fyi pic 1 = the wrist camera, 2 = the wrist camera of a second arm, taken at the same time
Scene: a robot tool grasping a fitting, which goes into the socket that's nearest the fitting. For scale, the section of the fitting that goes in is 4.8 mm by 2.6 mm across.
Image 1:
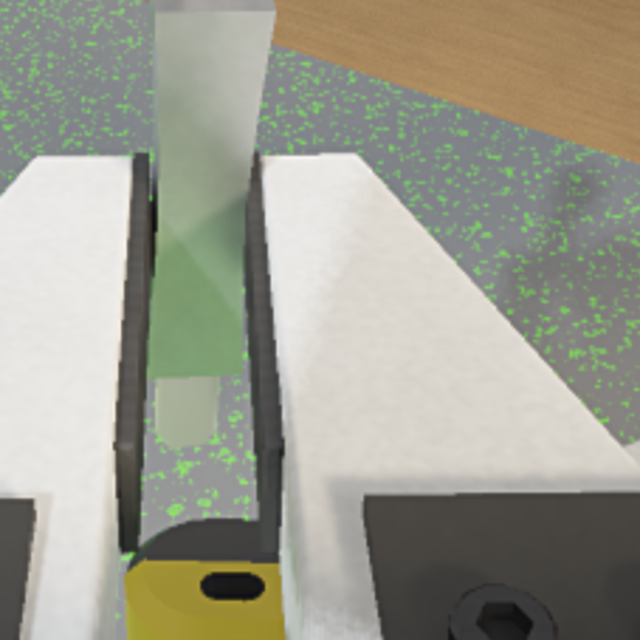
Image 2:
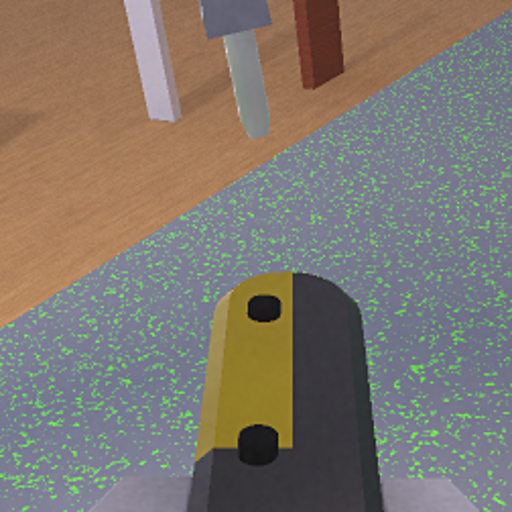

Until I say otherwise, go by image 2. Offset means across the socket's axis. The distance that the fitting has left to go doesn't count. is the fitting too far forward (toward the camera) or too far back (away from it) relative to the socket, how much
too far back, 3.8 mm

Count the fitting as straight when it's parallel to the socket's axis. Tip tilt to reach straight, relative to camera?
3° toward the camera.

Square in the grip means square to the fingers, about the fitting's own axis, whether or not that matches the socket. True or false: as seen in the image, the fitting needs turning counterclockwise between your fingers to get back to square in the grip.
False

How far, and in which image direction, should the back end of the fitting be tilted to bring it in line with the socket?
10° to the right

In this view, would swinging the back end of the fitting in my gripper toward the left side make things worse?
Yes

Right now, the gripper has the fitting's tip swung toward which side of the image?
Right

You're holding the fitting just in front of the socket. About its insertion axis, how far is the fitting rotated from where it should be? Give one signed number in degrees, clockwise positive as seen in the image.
-8°

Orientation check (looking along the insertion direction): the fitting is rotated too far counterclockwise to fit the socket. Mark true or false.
True
